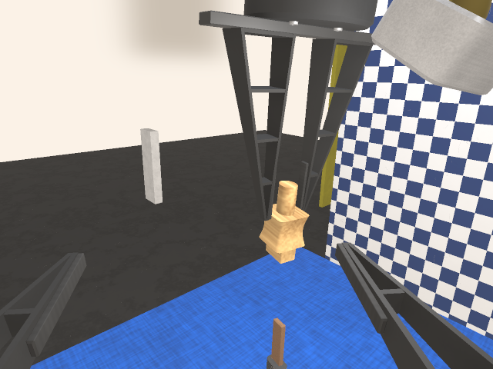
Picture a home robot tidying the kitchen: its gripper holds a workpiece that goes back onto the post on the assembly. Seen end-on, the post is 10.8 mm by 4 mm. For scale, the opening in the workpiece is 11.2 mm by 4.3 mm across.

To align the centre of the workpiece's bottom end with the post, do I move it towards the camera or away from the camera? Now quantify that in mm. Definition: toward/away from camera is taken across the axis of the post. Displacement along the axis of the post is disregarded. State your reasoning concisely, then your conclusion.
Bottom at (279, 254), post at (279, 321)
Gap along the axis ≈ 58.3 mm
Pushed straight on, it lands at (276, 318)
Its miss has a component of 3.0 px away from the camera
Scale that way ≈ 0.87 px/mm
Offset = 3.0 / 0.87 = 3.4 mm
Answer: 3.4 mm towards
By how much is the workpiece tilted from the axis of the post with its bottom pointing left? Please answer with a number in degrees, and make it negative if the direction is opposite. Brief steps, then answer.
Bottom at (279, 254)
50 mm back along its center line: (287, 194)
If it were straight, that would be at (283, 192)
The difference has a component of 3.8 px right
At about 1.43 px/mm, that's 3.8 / 1.43 = 2.7 mm
Its rear end leans asin(2.7 / 50) = 3° that way, so its bottom points left
Answer: 3
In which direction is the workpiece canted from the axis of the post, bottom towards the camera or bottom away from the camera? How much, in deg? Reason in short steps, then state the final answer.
If it were straight, the workpiece would be seen about 60° from end-on
It's seen about 57° from end-on
Its rear end leans 60 - 57 = 3° towards the camera, so its bottom points away from the camera
Answer: 3° away
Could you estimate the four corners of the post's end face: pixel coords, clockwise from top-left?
(273, 318), (277, 316), (285, 324), (281, 326)
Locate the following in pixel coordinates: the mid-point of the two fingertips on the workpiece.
(283, 214)
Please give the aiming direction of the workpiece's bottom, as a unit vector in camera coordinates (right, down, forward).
[-0.07, 0.93, 0.36]
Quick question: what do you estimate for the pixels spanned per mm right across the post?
1.3
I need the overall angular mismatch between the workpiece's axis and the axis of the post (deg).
4
